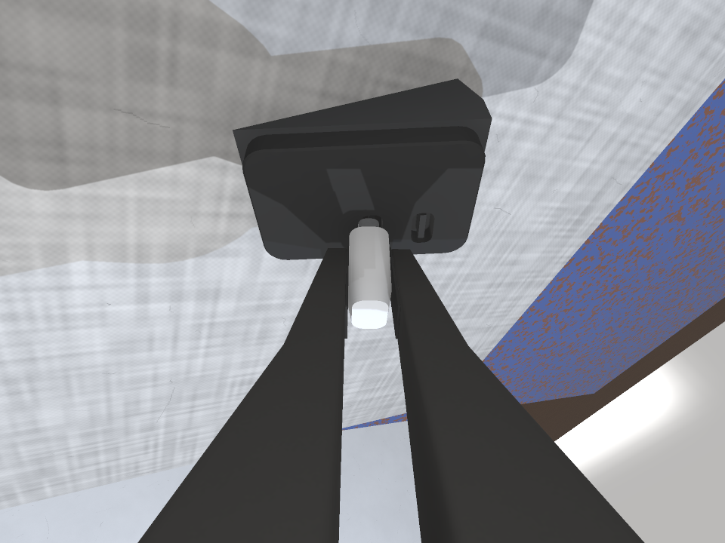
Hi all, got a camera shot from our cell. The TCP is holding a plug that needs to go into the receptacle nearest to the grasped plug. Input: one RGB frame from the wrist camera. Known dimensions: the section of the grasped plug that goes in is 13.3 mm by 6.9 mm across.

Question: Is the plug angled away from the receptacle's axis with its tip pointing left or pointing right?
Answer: Right

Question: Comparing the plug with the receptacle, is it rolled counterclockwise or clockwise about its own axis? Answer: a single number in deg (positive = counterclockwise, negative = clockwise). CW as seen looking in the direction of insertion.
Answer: -3

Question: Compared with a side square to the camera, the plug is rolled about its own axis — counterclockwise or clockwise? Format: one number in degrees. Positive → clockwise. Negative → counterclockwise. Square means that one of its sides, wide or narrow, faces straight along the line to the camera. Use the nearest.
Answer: 3

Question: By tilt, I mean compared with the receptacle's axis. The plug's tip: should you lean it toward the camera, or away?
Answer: away

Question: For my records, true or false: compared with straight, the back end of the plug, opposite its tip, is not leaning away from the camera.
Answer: False

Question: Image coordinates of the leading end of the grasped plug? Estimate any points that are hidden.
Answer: [368, 231]

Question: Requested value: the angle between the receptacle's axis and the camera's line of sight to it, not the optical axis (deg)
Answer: 44 deg

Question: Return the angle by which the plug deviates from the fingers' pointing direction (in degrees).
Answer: 22 deg

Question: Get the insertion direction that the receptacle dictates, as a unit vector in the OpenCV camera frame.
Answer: [-0.03, -0.76, 0.65]

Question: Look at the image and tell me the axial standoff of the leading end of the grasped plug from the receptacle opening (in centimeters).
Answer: 0.05 cm

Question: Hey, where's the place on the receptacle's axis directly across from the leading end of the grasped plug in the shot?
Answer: [371, 231]

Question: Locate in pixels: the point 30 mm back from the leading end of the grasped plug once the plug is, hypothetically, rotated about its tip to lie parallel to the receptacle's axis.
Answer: [372, 302]

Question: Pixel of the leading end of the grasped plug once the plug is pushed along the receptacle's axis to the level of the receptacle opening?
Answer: [368, 230]
